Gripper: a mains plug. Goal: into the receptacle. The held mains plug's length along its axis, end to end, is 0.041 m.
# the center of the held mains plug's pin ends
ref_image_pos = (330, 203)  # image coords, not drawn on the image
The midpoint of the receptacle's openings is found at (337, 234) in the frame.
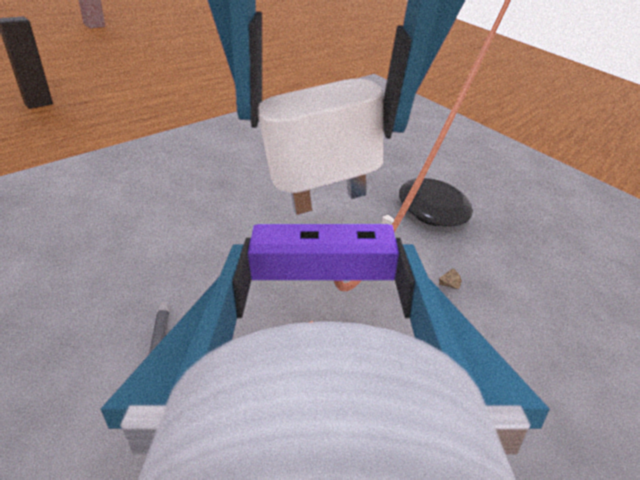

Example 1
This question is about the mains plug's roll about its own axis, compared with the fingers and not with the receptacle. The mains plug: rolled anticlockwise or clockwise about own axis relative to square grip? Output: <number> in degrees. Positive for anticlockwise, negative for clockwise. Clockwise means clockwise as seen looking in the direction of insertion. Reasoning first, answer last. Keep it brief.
Across its leading end, its midline runs from (295, 213) to (364, 193)
Square in the fingers, that would run from (293, 206) to (367, 200)
So it's rolled about 19° anticlockwise
So: 19

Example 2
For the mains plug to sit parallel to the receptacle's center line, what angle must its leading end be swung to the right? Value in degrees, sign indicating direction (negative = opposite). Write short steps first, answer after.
Leading end at (330, 203)
30 mm back along its center line: (323, 130)
If it were straight, that would be at (331, 129)
The difference has a component of 8.6 px to the left
At about 2.99 px/mm, that's 8.6 / 2.99 = 2.9 mm
Its back end leans asin(2.9 / 30) = 6° that way, so its leading end points to the right
So: -6

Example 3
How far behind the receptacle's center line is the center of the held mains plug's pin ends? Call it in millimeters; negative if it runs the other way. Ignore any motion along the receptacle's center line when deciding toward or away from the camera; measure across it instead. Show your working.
Leading end at (330, 203), receptacle at (337, 234)
Gap along the axis ≈ 10.9 mm
Pushed straight in, it lands at (330, 225)
Its miss has a component of 8.9 px away from the viewer
Scale that way ≈ 1.59 px/mm
Offset = 8.9 / 1.59 = 5.6 mm
So: 5.6

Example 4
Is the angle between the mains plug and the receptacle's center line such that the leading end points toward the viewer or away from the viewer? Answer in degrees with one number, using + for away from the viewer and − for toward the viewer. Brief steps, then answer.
If it were straight, the mains plug would be seen about 55° from end-on
It's seen about 54° from end-on
Its back end leans 55 - 54 = 1° toward the viewer, so its leading end points away from the viewer
So: 1

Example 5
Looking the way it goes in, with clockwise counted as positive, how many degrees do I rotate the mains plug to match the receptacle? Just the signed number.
+19

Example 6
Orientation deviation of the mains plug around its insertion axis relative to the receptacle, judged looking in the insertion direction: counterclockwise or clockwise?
counterclockwise

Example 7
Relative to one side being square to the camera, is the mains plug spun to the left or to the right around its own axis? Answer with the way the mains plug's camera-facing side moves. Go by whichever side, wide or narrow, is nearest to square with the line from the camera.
right

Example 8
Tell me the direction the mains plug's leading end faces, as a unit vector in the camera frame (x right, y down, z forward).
[0.10, 0.75, 0.65]

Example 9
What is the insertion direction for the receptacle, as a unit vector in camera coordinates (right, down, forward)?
[0.00, 0.77, 0.64]

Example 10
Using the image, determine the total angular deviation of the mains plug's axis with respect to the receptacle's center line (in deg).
6 degrees
